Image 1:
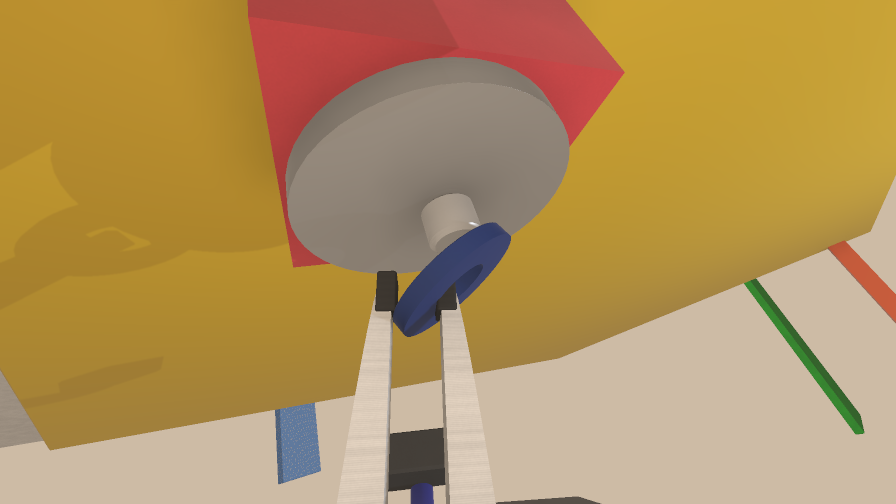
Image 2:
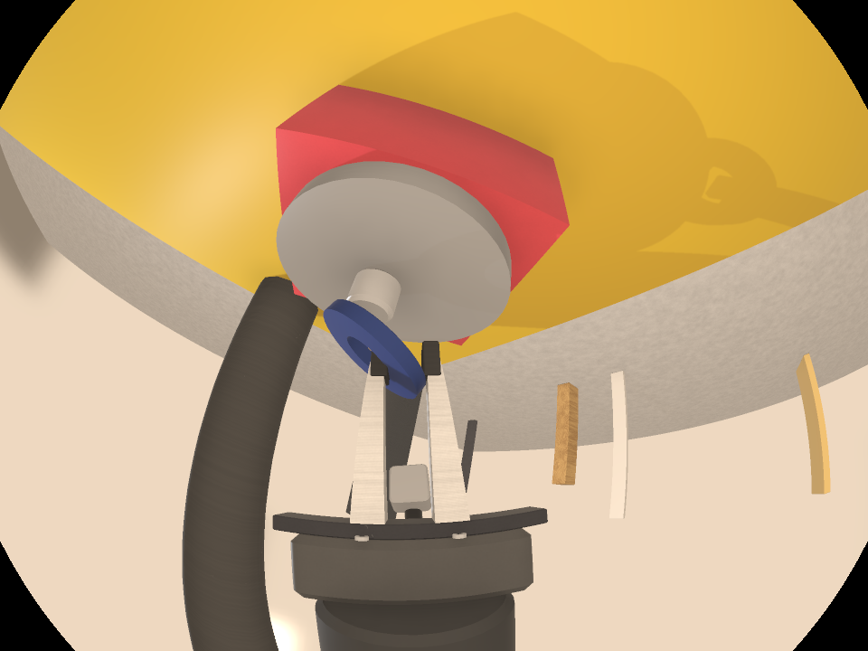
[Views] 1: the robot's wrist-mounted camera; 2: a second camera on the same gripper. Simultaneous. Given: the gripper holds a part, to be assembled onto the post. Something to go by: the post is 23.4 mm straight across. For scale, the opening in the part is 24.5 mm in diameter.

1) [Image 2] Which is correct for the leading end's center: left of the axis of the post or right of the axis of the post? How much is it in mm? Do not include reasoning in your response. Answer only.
right, 8.6 mm

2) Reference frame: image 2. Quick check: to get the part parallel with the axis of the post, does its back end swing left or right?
right
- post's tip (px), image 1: (457, 242)
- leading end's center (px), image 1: (448, 275)
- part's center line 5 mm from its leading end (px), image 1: (457, 284)
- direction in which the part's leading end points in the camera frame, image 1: [-0.67, -0.68, 0.30]
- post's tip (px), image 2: (368, 312)
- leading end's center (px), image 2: (377, 346)
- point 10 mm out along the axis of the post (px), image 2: (361, 331)
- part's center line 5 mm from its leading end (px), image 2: (369, 354)
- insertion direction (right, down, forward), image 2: [0.18, -0.85, 0.50]
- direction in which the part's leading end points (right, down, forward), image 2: [0.59, -0.67, 0.45]
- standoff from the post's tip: 14.7 mm
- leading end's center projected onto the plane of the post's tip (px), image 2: (385, 318)
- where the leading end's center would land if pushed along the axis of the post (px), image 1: (438, 243)
